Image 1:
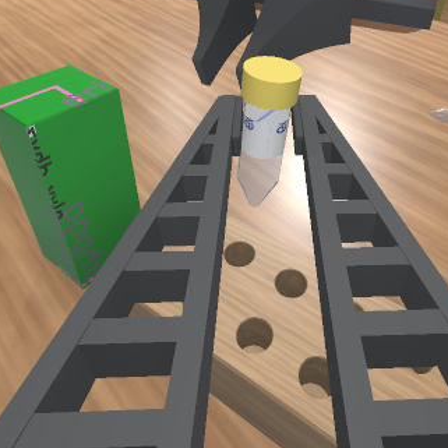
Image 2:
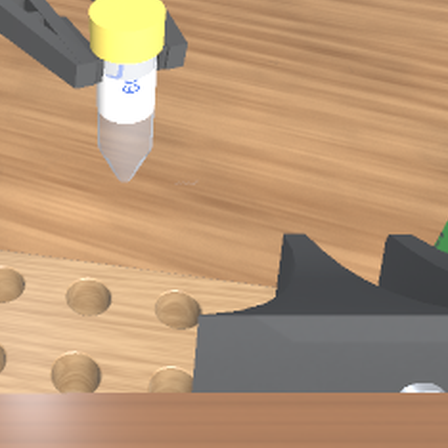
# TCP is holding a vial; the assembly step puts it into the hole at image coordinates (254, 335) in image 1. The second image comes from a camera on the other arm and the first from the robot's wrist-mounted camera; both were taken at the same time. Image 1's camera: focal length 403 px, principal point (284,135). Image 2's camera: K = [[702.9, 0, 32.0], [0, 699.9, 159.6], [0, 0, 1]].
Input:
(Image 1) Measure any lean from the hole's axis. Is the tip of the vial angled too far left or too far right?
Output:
Too far left
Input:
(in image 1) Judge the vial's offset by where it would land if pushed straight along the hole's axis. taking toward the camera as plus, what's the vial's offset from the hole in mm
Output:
-9 mm
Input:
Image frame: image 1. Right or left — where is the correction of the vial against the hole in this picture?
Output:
Right
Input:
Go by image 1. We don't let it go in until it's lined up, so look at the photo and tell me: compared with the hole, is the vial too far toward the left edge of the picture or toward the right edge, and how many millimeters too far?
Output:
Toward the left edge, 2 mm
